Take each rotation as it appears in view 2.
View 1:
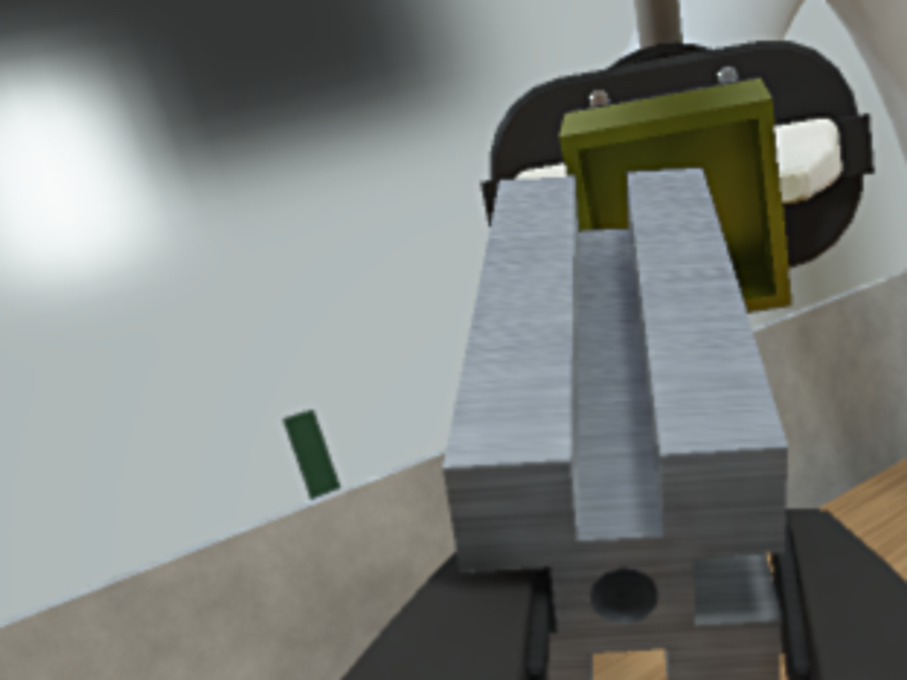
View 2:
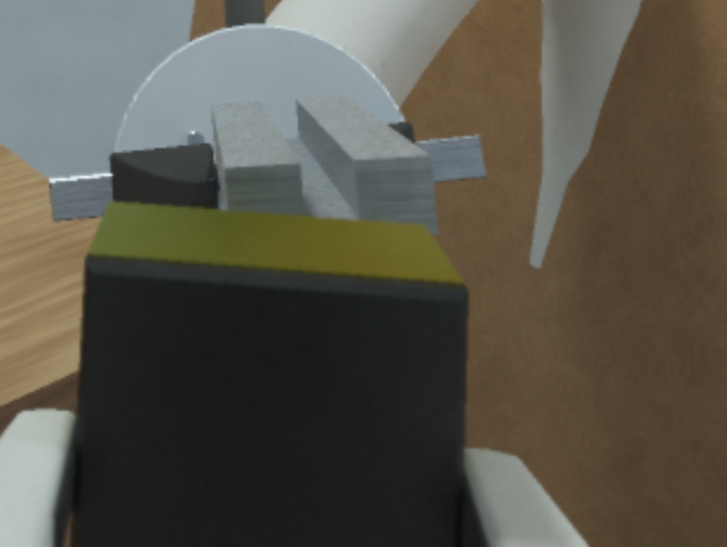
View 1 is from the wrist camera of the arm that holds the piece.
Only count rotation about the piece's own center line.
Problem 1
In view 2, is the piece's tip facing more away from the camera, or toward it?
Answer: toward
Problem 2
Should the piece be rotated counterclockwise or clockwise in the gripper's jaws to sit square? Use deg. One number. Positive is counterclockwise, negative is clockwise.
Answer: 2.8
